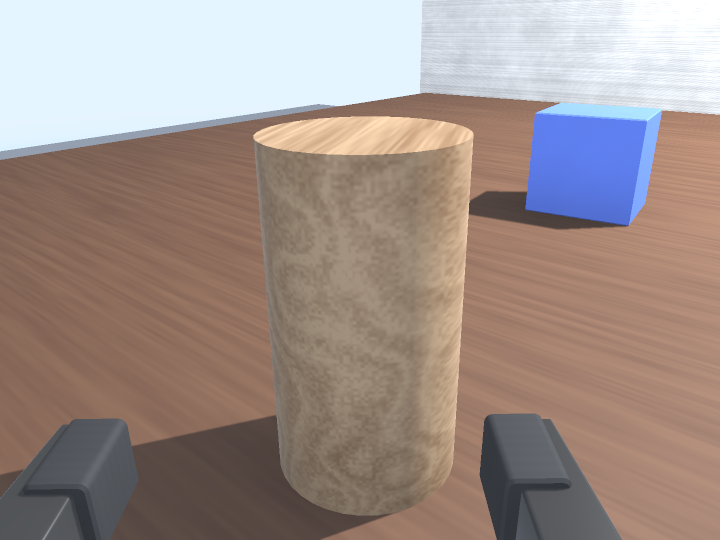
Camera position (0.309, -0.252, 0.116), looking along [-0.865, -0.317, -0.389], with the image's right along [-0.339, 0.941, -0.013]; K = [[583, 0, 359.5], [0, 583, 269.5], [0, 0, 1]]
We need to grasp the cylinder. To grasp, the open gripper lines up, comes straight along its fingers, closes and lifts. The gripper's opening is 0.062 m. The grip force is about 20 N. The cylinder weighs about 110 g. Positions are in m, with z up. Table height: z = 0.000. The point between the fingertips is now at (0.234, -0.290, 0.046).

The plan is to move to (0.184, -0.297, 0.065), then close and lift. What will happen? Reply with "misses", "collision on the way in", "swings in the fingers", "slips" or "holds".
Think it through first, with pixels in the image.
Open fingertips: (234, 252) and (489, 249)
Their height above the table: 0.065 m
Way in: clear.
The fingers overlap it by 0.020 m from their tips.
Width at the pads: 0.048 m
Once gripped, the pads press on it about 10° from head-on.
Weight: about 110 g
Center of mass: (365, 309)
The pads can hold that.
Answer: holds

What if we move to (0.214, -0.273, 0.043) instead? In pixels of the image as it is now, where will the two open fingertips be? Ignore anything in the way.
(273, 416) and (581, 413)

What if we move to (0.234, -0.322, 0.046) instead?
(1, 415) and (318, 411)

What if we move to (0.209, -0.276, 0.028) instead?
(275, 458) and (558, 455)
